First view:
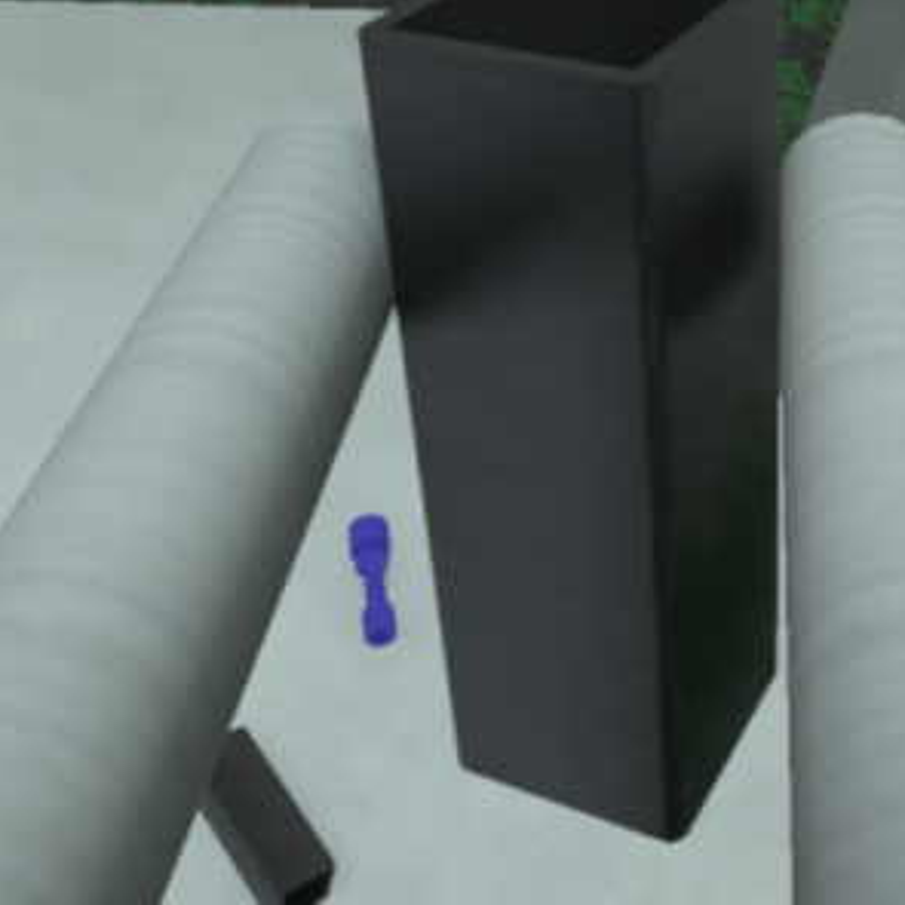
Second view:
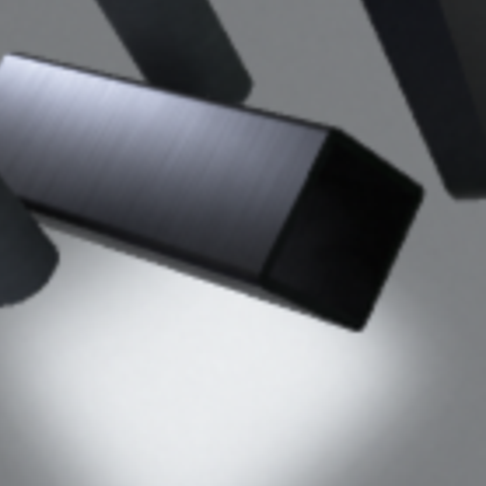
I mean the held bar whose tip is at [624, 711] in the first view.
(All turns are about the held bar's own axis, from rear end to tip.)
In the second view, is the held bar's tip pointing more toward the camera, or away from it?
toward
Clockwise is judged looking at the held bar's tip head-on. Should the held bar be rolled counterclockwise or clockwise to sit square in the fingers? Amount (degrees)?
23 degrees clockwise
